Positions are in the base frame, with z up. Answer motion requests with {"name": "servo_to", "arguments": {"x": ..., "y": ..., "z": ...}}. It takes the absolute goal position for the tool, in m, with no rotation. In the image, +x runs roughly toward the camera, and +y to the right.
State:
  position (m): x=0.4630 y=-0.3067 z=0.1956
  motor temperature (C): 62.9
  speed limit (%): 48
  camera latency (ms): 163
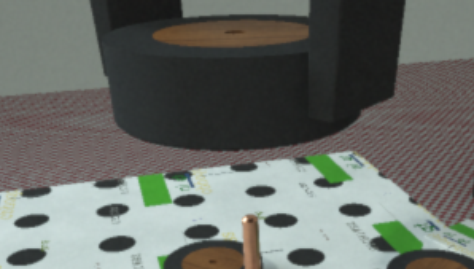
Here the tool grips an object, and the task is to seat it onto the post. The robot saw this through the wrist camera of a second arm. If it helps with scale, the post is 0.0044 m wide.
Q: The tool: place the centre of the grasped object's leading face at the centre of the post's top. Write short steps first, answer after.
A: Now at x=0.4630 y=-0.3067 z=0.1956
Move by x=-0.0011 y=0.0012 z=-0.0277
x: 0.4630 - 0.0011 = 0.4619
y: -0.3067 + 0.0012 = -0.3055
z: 0.1956 - 0.0277 = 0.1679
Final answer: {"name": "servo_to", "arguments": {"x": 0.4619, "y": -0.3055, "z": 0.1679}}
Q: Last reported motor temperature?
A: 62.9 C
